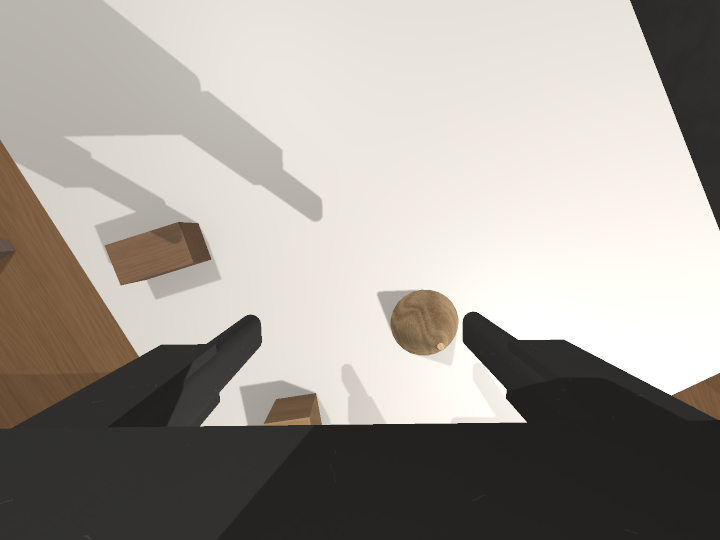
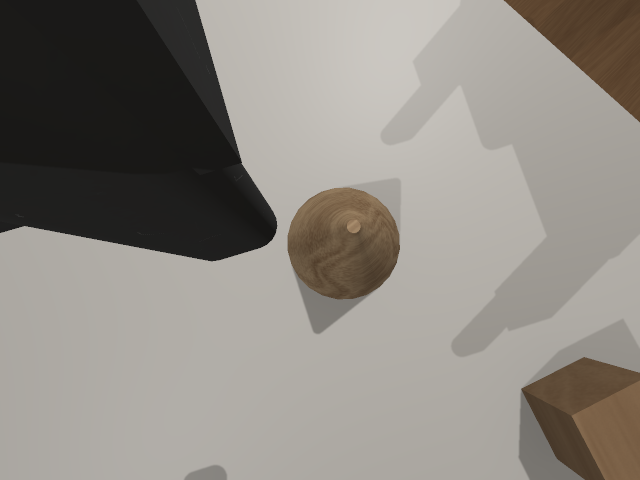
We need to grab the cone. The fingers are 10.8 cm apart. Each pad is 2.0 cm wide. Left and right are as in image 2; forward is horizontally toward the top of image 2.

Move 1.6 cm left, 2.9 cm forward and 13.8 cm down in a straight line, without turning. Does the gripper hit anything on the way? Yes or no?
Yes
